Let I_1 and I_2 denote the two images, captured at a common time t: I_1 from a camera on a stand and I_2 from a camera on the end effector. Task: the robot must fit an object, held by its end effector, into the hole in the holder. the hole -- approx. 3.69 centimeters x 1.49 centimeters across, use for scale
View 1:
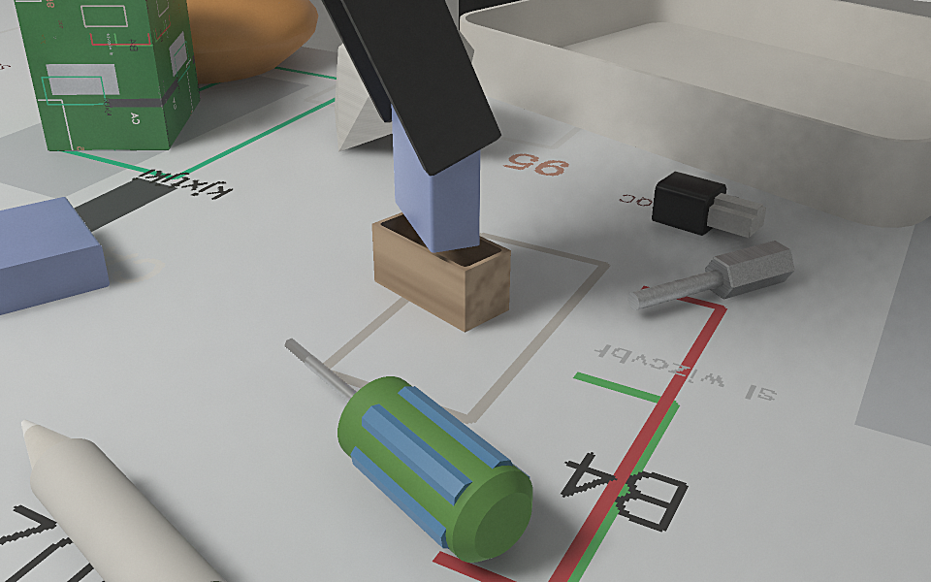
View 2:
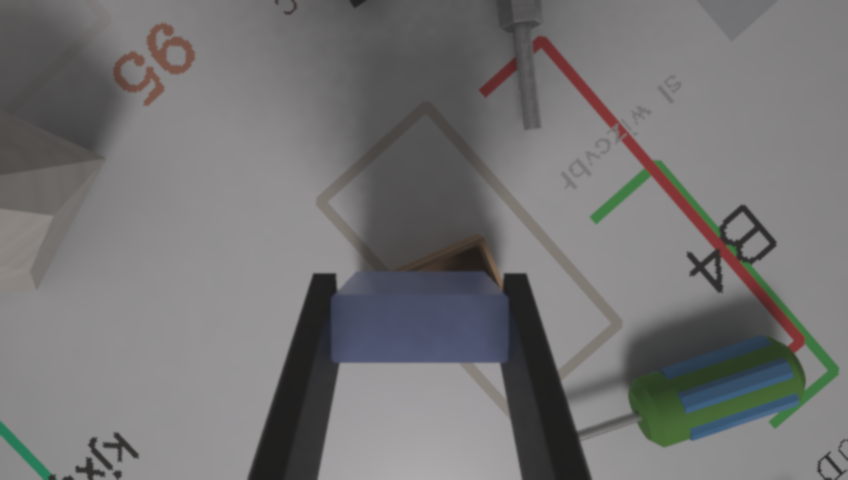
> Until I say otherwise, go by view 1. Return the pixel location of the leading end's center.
x=435, y=221
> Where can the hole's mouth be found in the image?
x=439, y=236
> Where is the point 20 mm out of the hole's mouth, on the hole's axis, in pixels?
x=438, y=171
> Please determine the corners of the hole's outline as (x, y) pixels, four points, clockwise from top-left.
x=378, y=223, x=416, y=209, x=504, y=250, x=465, y=267
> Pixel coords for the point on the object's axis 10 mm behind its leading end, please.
x=434, y=189
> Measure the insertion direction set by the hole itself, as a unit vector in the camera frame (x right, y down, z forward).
[0.00, 0.87, 0.50]
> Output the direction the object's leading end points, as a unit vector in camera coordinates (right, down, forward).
[0.00, 0.87, 0.50]
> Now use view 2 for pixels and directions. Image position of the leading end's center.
x=419, y=297
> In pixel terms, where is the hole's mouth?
x=430, y=294
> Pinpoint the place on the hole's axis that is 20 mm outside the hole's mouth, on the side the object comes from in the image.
x=432, y=307
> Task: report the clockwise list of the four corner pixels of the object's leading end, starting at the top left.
x=353, y=271, x=486, y=271, x=486, y=322, x=353, y=322
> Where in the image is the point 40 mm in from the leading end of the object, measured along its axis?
x=419, y=328
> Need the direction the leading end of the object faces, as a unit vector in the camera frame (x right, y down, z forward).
[-0.01, -0.06, 1.00]
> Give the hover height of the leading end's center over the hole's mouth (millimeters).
3.3 mm
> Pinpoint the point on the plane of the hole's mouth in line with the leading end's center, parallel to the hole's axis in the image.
x=419, y=295
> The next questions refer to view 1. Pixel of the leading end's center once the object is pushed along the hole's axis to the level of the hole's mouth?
x=435, y=232
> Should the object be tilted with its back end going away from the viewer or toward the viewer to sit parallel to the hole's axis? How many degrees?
0 deg
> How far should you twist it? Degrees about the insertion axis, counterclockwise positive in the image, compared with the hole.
+24
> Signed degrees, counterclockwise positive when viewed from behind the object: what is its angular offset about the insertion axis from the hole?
-24
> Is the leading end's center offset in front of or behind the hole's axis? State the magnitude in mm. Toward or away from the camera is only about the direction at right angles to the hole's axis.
behind, 2.8 mm
